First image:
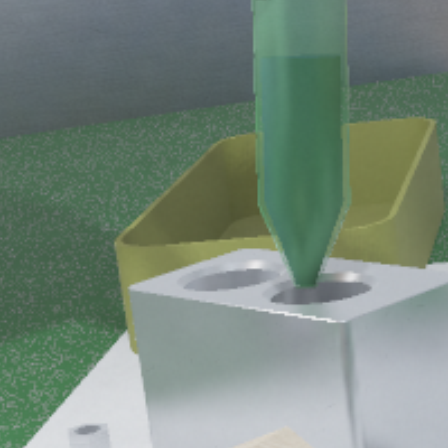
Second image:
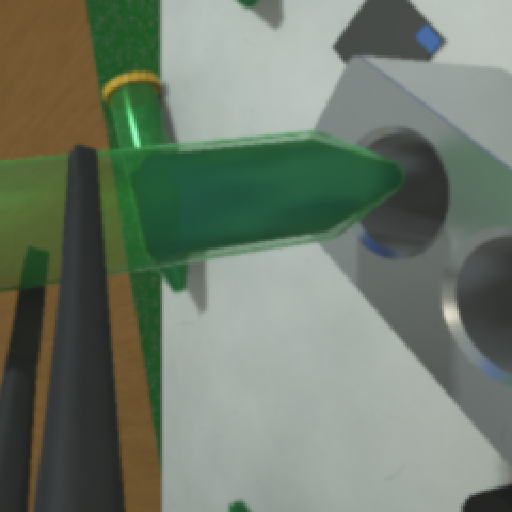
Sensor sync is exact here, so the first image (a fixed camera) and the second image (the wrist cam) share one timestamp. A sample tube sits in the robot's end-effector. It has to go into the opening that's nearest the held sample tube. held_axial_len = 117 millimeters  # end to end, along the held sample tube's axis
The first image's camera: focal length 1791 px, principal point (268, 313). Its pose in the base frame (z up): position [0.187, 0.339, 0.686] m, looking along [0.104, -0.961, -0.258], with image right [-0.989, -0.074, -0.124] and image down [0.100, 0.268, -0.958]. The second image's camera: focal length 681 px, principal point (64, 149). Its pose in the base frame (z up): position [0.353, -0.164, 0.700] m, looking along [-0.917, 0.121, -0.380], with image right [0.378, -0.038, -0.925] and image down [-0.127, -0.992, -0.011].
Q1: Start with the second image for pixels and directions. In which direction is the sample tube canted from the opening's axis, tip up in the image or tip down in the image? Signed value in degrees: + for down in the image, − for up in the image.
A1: -5.6
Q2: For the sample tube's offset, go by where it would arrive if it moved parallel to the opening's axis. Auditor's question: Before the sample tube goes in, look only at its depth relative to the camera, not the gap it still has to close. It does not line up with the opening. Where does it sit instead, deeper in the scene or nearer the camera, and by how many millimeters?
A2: Nearer the camera, 3.4 mm
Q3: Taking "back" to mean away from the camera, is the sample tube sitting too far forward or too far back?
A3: too far forward
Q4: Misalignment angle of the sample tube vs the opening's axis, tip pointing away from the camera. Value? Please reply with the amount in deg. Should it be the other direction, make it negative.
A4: -4.8
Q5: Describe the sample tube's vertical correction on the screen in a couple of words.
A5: Move it down
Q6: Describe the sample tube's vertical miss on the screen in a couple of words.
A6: Too far up
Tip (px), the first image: (306, 286)
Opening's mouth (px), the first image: (320, 288)
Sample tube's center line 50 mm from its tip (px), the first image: (301, 110)
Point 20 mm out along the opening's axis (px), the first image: (312, 220)
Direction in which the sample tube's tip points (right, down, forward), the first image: [0.03, 0.98, 0.18]
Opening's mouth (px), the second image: (390, 192)
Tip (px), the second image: (395, 175)
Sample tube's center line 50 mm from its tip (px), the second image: (217, 198)
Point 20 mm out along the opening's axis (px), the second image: (328, 193)
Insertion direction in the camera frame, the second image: [0.93, 0.01, 0.38]
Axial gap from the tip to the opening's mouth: 1.9 mm
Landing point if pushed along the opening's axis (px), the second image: (401, 175)
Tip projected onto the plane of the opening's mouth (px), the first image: (306, 292)
